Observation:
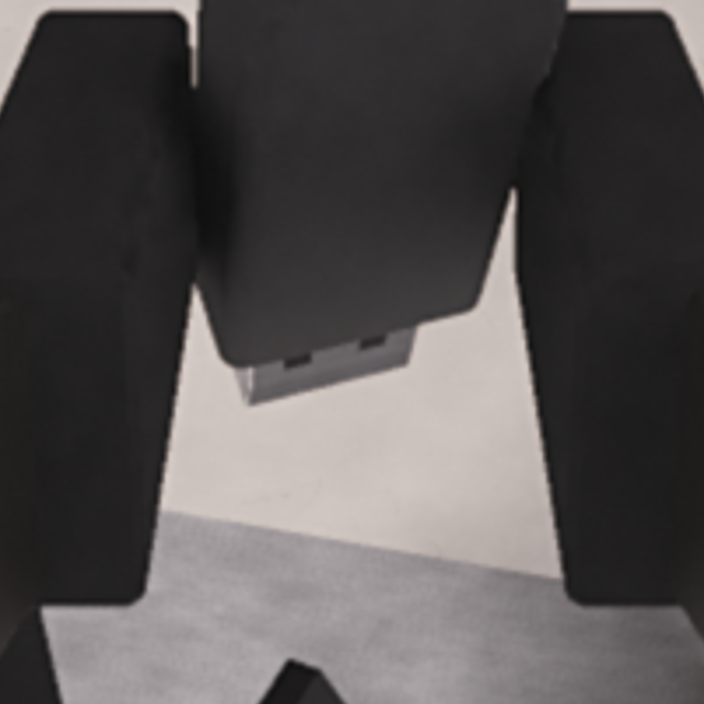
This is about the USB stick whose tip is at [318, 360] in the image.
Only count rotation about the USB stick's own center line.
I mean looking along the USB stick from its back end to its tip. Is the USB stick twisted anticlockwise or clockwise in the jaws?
Anticlockwise
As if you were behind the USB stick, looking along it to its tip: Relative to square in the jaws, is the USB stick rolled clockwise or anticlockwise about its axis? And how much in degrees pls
18° anticlockwise
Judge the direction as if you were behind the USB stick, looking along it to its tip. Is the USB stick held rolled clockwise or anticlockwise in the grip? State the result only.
Anticlockwise
